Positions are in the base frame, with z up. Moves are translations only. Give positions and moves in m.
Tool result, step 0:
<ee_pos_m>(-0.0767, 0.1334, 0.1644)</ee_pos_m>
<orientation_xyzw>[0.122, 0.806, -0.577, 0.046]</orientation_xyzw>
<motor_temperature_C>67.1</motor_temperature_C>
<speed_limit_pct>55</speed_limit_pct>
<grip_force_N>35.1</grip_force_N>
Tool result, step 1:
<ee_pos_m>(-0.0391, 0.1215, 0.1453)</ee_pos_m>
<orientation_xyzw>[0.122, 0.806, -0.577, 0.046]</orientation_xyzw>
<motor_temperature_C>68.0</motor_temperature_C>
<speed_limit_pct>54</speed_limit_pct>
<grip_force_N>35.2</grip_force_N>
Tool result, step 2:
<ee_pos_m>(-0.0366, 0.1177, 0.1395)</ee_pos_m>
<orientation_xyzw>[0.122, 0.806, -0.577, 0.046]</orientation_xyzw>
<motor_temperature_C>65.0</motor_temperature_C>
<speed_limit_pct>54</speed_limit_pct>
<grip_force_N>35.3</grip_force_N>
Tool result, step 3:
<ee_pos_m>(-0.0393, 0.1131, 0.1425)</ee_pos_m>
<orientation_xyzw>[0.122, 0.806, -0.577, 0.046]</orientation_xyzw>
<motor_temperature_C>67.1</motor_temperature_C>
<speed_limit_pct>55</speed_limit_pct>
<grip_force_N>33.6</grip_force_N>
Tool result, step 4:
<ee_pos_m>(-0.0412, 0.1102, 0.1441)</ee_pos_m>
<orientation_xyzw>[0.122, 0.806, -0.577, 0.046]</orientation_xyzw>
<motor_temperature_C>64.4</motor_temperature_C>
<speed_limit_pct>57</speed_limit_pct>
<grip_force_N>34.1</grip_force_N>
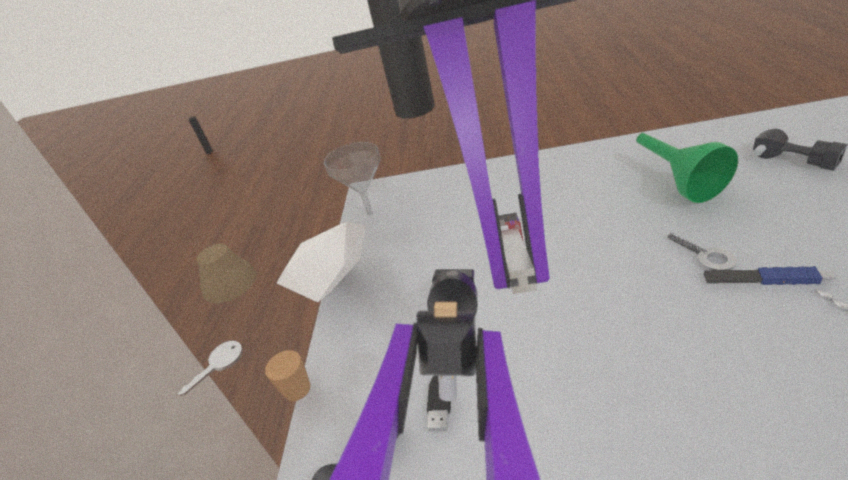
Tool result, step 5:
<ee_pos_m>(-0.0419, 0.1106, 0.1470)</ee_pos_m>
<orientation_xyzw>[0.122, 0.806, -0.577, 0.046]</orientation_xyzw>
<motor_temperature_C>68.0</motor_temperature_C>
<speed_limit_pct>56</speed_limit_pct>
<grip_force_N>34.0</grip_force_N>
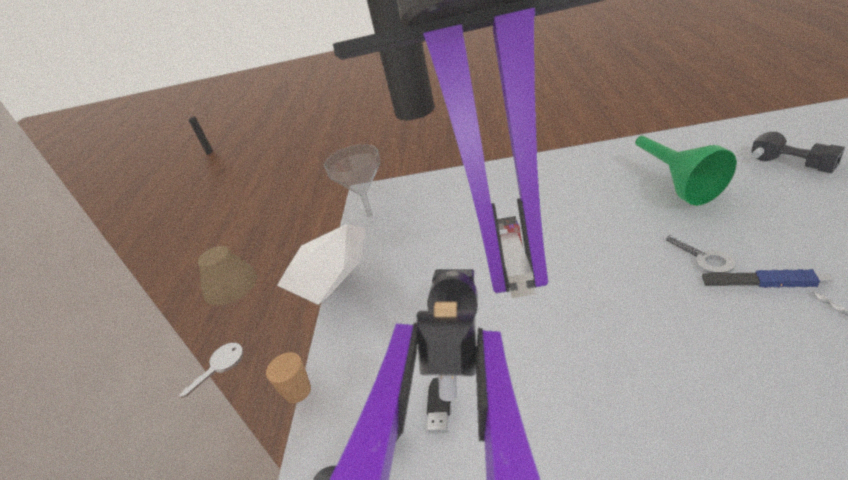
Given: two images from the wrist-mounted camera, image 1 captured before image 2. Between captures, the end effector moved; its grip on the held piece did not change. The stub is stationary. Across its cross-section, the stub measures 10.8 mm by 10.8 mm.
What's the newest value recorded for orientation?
[0.122, 0.806, -0.577, 0.046]
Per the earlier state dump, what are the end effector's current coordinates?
(-0.0419, 0.1106, 0.1470)
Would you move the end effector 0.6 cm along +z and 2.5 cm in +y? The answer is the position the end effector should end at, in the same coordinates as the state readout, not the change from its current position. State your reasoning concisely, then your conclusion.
Now at (-0.0419, 0.1106, 0.1470)
Move by (0.0000, 0.0250, 0.0060)
x: -0.0419 + 0.0000 = -0.0419
y: 0.1106 + 0.0250 = 0.1356
z: 0.1470 + 0.0060 = 0.1530
Final answer: (-0.0419, 0.1356, 0.1530)
